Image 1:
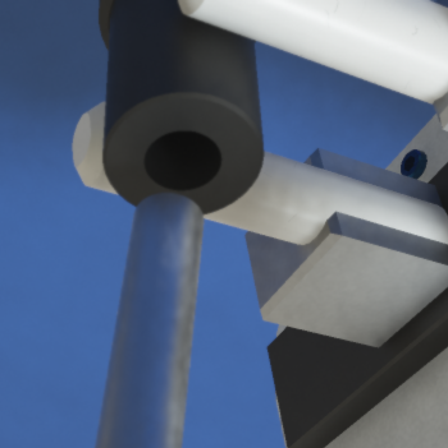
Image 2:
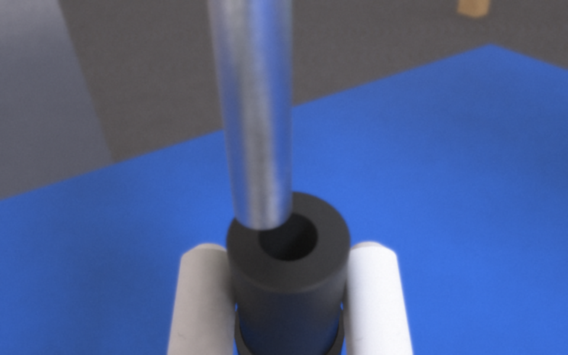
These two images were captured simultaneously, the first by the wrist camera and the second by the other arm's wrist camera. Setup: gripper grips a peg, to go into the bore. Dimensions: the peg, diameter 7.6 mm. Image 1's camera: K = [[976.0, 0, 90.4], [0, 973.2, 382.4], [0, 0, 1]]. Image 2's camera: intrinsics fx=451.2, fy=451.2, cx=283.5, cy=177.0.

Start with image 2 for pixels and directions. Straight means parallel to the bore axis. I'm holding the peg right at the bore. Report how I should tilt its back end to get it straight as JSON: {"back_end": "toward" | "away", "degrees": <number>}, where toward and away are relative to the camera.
{"back_end": "toward", "degrees": 6}
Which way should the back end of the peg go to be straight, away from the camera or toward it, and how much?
Toward the camera, 6 degrees.
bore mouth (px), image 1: [182, 161]
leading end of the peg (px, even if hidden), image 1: [169, 215]
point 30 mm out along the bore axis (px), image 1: [186, 383]
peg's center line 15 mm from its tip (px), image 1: [155, 316]
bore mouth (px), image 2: [288, 235]
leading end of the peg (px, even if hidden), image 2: [263, 212]
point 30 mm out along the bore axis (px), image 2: [286, 40]
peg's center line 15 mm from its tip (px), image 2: [257, 115]
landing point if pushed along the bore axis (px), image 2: [264, 236]
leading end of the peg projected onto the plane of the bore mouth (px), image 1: [169, 182]
